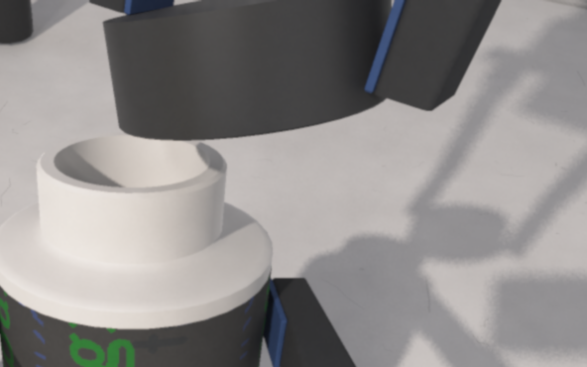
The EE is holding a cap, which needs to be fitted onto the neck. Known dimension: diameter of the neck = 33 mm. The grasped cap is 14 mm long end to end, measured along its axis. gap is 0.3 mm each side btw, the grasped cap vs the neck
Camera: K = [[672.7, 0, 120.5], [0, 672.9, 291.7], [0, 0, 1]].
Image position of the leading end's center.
[249, 106]
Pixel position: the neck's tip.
[131, 158]
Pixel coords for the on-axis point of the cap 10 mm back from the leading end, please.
[243, 31]
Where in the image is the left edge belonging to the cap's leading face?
[119, 125]
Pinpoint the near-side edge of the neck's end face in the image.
[123, 193]
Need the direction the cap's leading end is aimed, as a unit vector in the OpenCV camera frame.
[0.15, 0.90, 0.41]
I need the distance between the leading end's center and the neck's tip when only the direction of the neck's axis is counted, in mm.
14
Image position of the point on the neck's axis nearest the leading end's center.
[132, 77]
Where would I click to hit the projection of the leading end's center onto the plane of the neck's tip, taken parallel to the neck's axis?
[240, 199]
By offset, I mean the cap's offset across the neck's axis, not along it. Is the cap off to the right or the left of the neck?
It's off to the right.
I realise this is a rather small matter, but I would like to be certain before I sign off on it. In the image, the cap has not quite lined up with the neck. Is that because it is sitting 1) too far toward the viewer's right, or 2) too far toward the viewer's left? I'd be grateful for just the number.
1
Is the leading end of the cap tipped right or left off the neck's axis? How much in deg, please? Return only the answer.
9.2 deg right
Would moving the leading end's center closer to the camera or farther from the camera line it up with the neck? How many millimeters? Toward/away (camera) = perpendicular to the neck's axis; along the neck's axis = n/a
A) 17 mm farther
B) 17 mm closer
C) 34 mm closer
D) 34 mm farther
A
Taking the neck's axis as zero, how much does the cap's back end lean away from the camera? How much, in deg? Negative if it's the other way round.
5.1
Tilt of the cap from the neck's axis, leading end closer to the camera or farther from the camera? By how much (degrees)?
5.1 deg closer
